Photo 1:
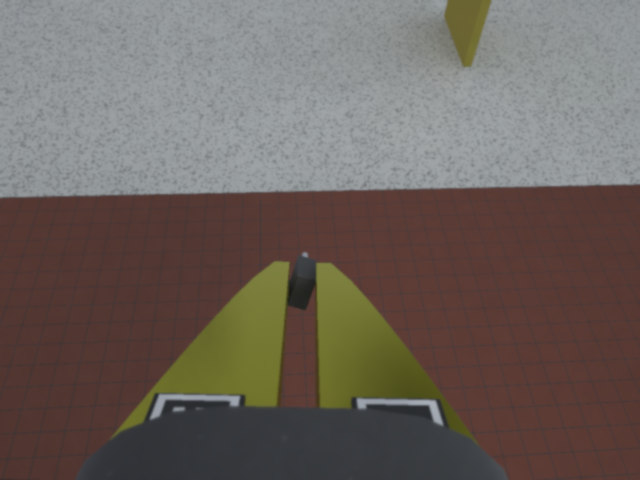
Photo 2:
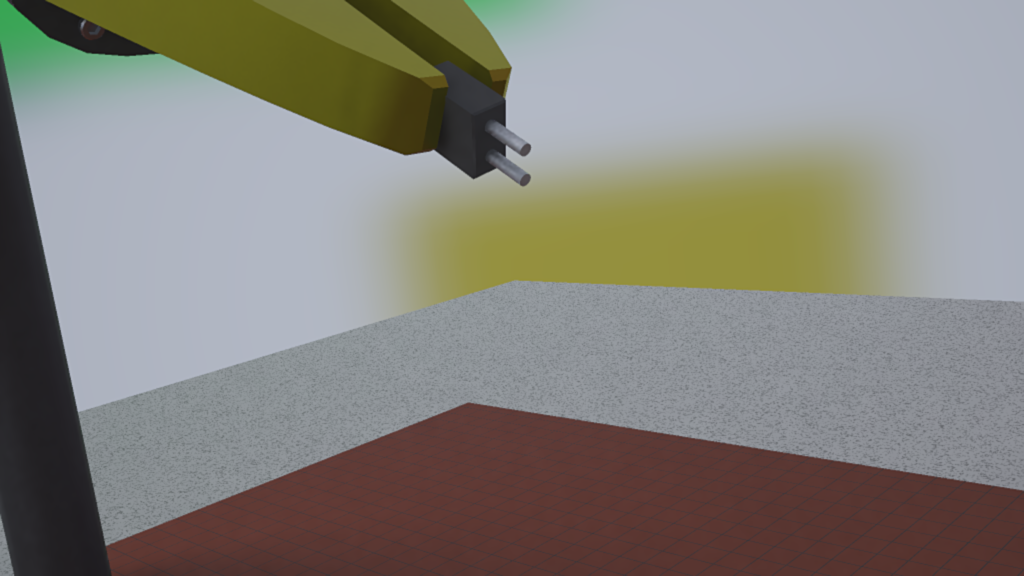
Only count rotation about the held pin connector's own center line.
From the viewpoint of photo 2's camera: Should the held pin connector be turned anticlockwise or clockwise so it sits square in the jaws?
clockwise
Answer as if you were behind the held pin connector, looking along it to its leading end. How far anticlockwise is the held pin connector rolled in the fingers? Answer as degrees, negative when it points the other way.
-15.6
